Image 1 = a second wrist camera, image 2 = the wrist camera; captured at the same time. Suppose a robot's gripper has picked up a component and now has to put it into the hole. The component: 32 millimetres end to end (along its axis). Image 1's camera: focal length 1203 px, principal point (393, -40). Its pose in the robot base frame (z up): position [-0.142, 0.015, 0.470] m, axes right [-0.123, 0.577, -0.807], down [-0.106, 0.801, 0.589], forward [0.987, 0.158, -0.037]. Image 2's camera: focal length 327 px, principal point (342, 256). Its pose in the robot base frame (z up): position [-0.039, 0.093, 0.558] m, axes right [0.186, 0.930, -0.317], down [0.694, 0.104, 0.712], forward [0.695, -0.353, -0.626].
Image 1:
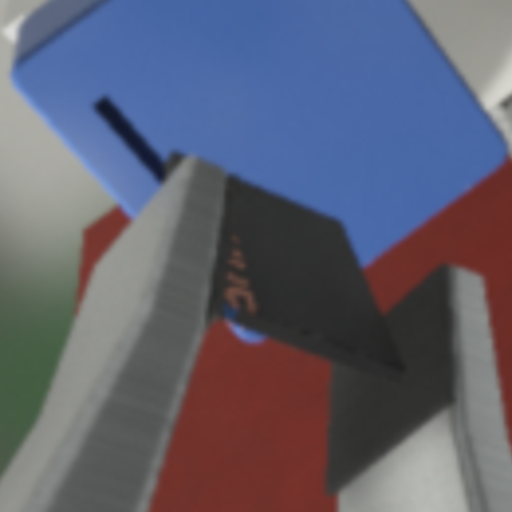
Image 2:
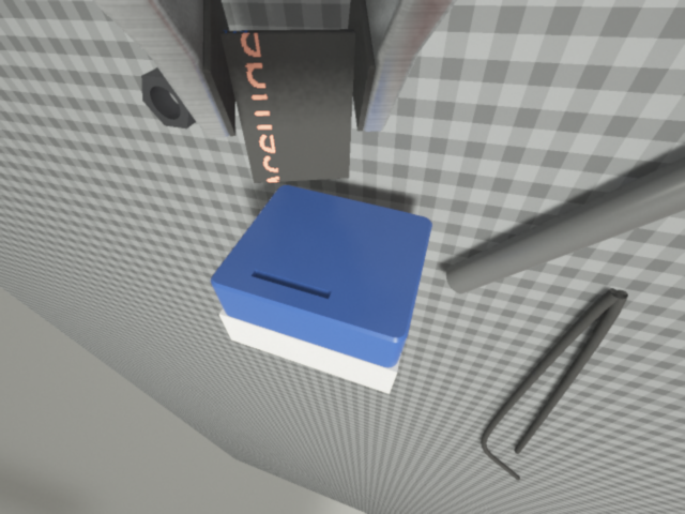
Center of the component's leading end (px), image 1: (255, 192)
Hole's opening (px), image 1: (151, 161)
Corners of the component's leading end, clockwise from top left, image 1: (172, 148), (341, 220), (333, 234), (163, 163)
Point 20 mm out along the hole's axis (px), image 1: (161, 228)
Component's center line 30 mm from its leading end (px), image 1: (296, 329)
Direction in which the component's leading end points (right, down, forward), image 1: [-0.25, -0.28, 0.93]
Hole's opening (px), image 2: (290, 283)
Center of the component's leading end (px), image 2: (302, 178)
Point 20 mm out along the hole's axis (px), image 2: (282, 235)
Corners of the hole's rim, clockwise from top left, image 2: (255, 269), (331, 291), (328, 299), (250, 276)
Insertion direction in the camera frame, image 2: [-0.02, 0.65, 0.76]
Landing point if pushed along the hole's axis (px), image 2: (308, 251)
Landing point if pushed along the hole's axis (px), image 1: (228, 104)

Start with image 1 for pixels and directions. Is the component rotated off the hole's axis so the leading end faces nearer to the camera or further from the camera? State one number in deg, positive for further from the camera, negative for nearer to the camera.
0

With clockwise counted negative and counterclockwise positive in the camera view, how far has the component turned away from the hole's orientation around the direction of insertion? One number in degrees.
+25°

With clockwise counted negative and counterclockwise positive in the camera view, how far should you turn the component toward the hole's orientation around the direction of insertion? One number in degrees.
-25°

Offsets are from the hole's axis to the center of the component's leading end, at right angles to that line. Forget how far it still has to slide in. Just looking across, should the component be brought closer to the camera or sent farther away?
farther away

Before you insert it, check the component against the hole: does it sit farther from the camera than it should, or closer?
Closer
